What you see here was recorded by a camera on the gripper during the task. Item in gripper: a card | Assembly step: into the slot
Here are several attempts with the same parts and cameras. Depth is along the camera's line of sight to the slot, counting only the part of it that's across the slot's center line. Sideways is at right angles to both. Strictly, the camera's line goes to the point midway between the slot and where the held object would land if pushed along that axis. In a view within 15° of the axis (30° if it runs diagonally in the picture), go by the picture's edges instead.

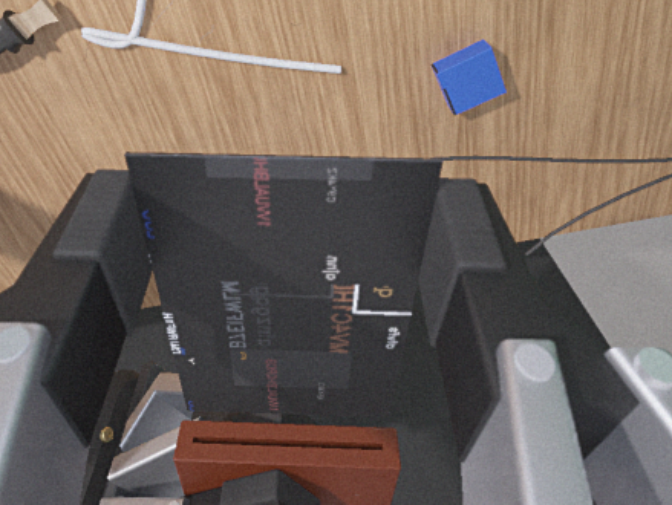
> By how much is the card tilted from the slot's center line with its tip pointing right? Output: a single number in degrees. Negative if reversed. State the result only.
0

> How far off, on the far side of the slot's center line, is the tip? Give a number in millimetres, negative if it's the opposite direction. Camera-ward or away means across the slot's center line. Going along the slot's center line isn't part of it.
0.0

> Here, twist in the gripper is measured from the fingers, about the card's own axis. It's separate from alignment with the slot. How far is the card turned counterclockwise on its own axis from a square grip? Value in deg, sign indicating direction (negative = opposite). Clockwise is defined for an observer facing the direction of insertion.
0

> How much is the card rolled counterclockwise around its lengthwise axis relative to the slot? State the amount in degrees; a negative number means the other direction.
0
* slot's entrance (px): x=287, y=443
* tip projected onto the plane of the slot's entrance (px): x=288, y=443
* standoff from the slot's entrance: 17.5 mm

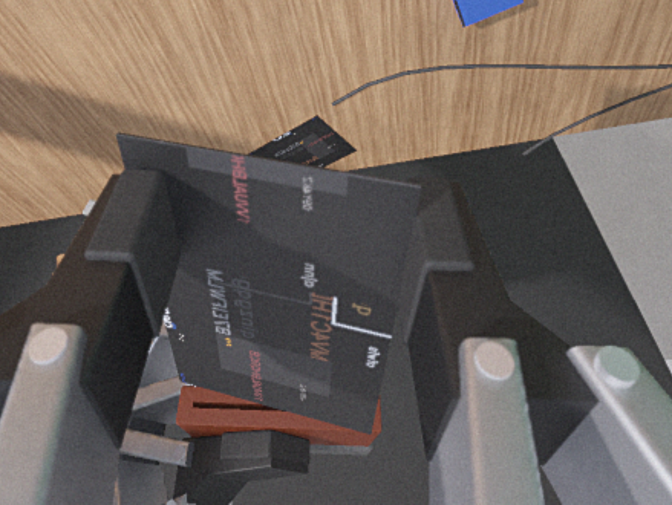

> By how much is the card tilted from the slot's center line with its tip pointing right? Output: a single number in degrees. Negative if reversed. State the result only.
-1

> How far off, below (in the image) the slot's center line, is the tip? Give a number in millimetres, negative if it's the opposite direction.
3.7

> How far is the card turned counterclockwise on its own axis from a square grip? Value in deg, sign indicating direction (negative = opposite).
-13

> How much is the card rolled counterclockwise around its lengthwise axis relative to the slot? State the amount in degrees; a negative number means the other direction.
-13
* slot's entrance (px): x=279, y=407
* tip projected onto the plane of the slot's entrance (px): x=275, y=421

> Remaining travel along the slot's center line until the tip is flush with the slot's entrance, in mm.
Hard to tell when looking along the axis: probably 20 to 39 mm. A side view would help.

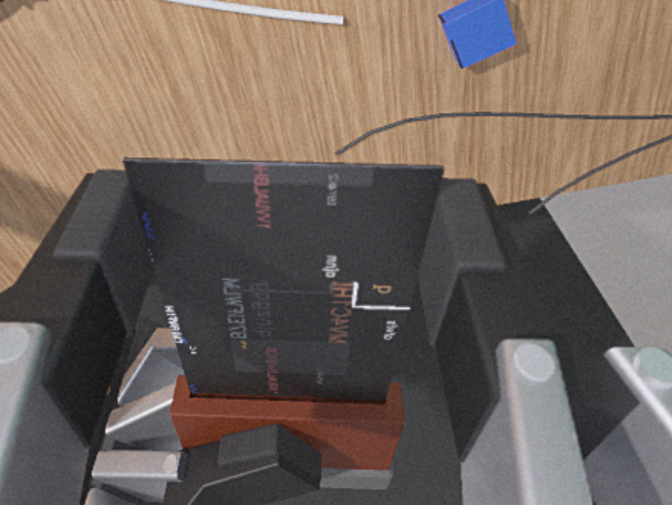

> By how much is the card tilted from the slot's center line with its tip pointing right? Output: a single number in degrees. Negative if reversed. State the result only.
0

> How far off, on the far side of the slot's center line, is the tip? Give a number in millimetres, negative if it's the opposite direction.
0.0

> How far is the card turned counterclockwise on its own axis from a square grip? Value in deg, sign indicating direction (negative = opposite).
0

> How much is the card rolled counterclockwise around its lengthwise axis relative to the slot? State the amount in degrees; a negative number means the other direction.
0
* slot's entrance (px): x=287, y=397
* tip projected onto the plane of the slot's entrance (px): x=287, y=397
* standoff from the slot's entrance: 1.6 mm

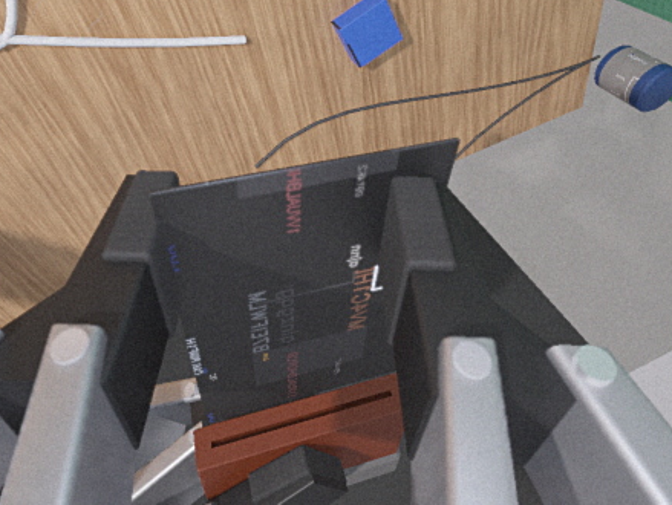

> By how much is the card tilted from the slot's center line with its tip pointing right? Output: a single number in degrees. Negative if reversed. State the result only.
0

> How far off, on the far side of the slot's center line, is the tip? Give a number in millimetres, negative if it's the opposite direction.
0.4

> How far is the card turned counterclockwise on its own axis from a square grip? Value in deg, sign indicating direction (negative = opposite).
17

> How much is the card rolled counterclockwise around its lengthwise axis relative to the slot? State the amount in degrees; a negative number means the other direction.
0
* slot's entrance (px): x=304, y=418
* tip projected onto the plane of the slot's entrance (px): x=304, y=416
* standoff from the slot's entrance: 14.1 mm

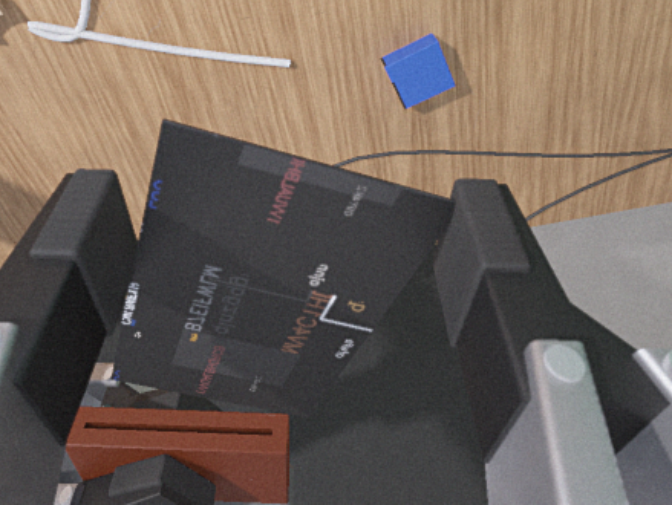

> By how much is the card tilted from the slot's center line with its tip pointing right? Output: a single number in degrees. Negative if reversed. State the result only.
-16

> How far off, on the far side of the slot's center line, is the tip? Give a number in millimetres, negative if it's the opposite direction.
-5.0

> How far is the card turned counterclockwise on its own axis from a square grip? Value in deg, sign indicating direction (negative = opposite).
0

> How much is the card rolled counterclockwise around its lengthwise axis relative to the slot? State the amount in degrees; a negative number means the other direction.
0
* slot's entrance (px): x=178, y=428
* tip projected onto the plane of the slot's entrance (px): x=218, y=431
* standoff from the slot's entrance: 18.3 mm

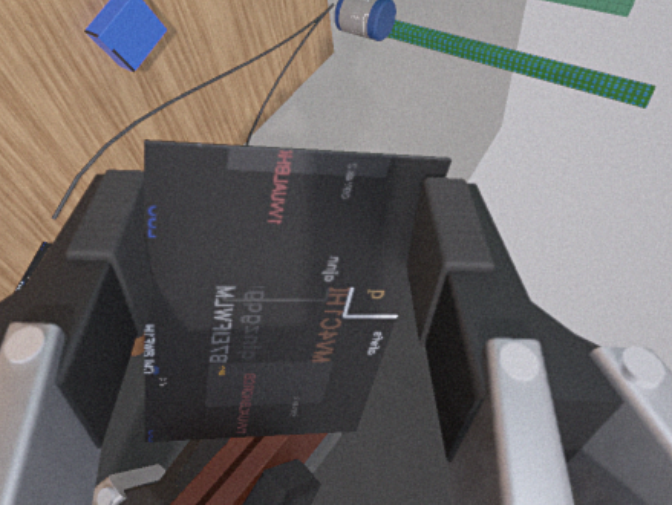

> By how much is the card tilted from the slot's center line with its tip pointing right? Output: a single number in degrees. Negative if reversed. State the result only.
-10

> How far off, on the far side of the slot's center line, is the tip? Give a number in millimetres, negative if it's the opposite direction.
-0.1

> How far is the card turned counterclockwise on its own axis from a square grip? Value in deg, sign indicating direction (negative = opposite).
10

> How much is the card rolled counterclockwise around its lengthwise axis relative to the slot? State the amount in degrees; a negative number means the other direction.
-41
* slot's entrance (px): x=255, y=442
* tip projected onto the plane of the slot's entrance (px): x=255, y=442
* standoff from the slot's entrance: 4.5 mm
